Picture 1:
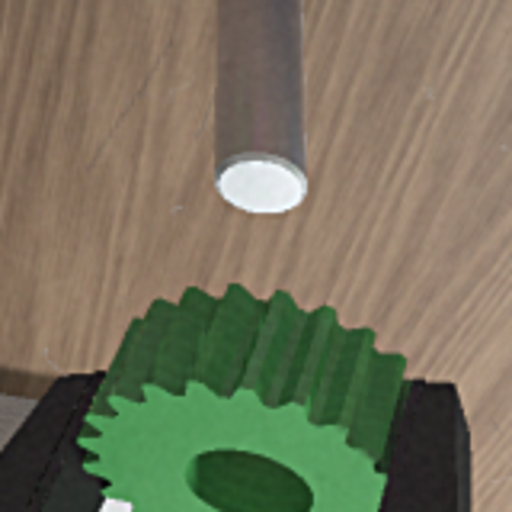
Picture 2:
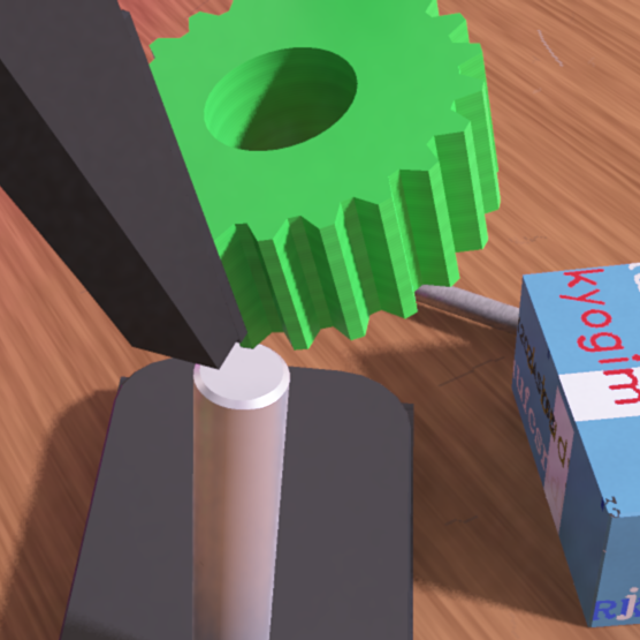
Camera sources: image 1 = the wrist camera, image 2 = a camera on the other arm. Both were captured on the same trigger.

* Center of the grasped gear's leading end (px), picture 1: [282, 393]
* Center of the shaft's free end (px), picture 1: [261, 187]
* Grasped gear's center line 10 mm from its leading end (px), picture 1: [256, 467]
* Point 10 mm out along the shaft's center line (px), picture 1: [261, 261]
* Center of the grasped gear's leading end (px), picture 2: [311, 208]
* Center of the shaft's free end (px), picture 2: [241, 370]
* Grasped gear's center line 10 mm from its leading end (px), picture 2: [286, 121]
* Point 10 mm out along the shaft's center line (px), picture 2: [244, 296]
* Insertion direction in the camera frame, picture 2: [0.04, 0.72, 0.69]
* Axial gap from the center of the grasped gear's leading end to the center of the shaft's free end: 2.30 cm
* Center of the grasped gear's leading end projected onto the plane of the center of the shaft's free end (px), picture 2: [295, 392]
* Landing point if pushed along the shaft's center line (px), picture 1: [280, 223]
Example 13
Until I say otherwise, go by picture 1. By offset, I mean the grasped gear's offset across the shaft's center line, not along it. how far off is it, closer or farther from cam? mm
farther, 5.7 mm
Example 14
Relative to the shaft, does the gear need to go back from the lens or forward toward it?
Forward toward the lens, 5.7 mm.
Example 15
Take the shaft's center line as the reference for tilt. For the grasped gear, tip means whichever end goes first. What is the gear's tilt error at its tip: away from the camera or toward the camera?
The tip is off by 7° away from the camera.
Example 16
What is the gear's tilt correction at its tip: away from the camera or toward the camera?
The tip needs 7° toward the camera.
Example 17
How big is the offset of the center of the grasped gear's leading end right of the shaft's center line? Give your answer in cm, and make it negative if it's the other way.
0.20
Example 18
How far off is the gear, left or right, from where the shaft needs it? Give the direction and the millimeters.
2.0 mm right
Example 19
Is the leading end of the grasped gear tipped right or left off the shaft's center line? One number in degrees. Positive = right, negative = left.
15
